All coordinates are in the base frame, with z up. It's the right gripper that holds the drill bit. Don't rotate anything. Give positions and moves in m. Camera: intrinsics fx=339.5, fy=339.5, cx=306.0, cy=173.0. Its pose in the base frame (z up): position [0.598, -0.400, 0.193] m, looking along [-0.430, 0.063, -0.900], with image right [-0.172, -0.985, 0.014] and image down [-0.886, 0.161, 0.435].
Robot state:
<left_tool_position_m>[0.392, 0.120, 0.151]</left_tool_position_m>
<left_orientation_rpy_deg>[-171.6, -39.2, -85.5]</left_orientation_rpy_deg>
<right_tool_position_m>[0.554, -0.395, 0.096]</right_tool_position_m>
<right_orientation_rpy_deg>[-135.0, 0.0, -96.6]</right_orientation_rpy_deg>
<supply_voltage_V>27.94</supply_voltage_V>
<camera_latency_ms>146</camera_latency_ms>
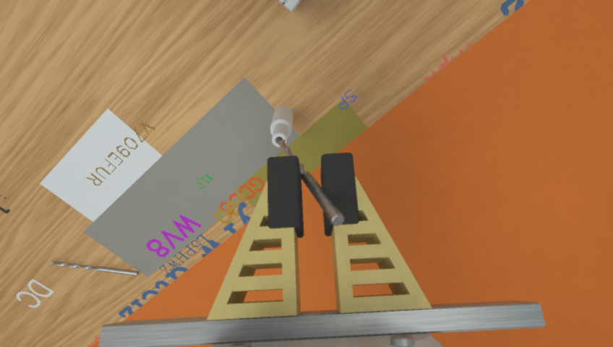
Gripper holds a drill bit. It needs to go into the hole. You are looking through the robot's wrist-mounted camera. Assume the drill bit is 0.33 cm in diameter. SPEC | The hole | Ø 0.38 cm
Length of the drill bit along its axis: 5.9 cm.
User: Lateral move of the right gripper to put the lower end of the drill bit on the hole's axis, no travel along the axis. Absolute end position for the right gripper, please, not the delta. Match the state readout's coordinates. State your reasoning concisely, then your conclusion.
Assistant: Now at [0.554, -0.395, 0.096]
Move by [-0.008, 0.004, 0.000]
x: 0.554 - 0.008 = 0.546
y: -0.395 + 0.004 = -0.391
z: 0.096 + 0.000 = 0.096
Answer: [0.546, -0.391, 0.096]

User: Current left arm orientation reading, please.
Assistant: [-171.6, -39.2, -85.5]

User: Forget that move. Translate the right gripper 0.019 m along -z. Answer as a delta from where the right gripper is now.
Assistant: [0.000, 0.000, -0.019]
